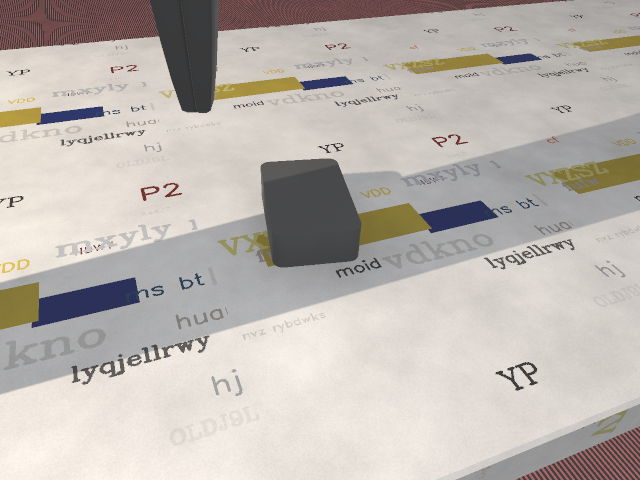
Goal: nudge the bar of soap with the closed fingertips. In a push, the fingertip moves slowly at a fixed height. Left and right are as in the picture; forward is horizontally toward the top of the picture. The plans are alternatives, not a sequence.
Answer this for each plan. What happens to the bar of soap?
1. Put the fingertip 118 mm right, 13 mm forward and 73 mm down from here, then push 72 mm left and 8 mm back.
It slides, and turns clockwise by about 40° (seen from above).
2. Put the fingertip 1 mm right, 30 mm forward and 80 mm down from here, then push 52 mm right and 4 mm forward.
It slides, and turns clockwise by about 25° (seen from above).
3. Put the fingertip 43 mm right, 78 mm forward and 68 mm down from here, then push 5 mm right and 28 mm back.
It slides along with almost no turn.
